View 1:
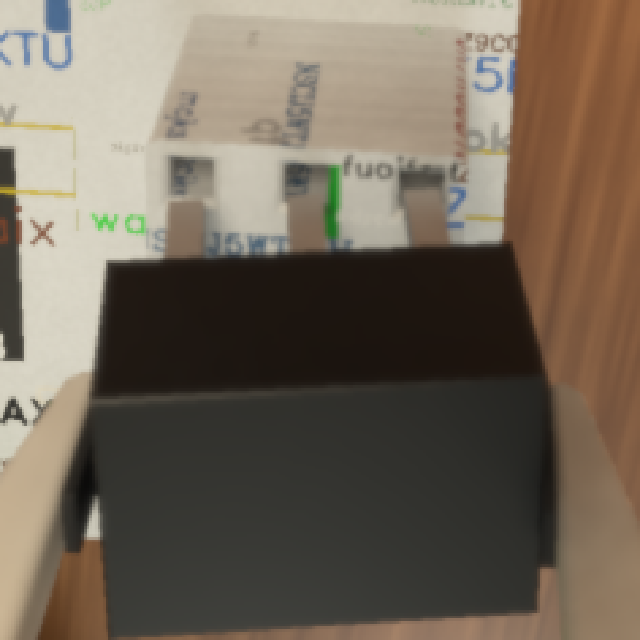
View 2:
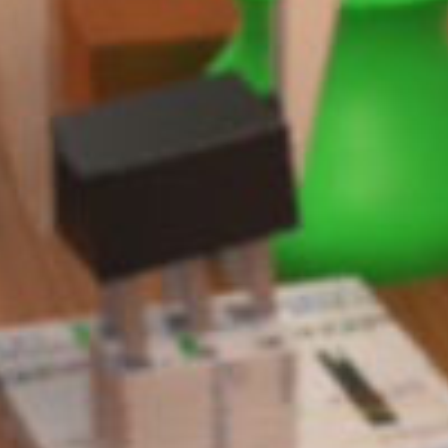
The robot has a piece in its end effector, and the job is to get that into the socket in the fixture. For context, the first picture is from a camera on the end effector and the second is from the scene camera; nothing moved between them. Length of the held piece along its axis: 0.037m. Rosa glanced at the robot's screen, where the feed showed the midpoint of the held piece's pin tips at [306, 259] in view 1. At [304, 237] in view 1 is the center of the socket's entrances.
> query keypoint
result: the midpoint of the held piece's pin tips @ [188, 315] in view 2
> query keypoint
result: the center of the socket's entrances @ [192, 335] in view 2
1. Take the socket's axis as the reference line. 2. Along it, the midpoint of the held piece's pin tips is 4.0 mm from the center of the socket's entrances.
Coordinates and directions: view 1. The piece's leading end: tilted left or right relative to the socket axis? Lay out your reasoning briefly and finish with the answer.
Leading end at [306, 259]
30 mm back along its center line: [319, 453]
If it were straight, that would be at [276, 454]
The difference has a component of 42.5 px right
At about 11.47 px/mm, that's 42.5 / 11.47 = 3.7 mm
Its back end leans asin(3.7 / 30) = 7° that way, so its leading end points left
Final answer: left

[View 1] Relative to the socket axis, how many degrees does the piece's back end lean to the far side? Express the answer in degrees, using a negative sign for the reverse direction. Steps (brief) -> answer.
Leading end at [306, 259]
30 mm back along its center line: [319, 453]
If it were straight, that would be at [276, 454]
The difference has a component of 5.2 px to the near side
At about 9.24 px/mm, that's 5.2 / 9.24 = 0.6 mm
Its back end leans asin(0.6 / 30) = 1° that way, so its leading end points to the far side
Final answer: -1

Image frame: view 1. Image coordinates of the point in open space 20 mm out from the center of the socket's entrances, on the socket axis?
[285, 354]

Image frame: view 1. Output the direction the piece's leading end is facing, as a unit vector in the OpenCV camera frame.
[-0.08, -0.37, 0.93]

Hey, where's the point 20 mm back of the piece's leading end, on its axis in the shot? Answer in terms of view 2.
[173, 213]

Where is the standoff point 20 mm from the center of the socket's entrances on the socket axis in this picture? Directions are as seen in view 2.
[190, 231]

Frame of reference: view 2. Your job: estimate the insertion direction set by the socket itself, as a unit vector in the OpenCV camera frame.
[-0.04, 0.81, 0.58]

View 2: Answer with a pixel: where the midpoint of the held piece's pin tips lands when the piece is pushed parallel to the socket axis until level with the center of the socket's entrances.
[188, 335]

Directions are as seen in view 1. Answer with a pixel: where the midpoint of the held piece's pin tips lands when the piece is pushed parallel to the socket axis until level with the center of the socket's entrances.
[309, 238]

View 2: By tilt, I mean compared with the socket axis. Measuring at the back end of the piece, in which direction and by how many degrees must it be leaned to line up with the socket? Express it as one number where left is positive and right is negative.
-7°
